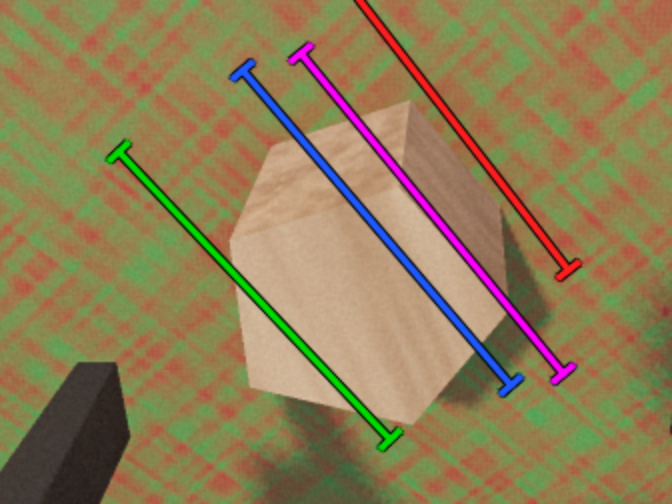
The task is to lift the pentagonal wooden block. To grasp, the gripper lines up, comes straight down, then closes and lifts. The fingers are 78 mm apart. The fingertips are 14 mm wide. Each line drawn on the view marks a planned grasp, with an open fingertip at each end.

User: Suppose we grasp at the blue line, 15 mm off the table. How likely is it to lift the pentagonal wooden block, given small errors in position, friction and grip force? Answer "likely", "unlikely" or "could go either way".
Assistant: likely
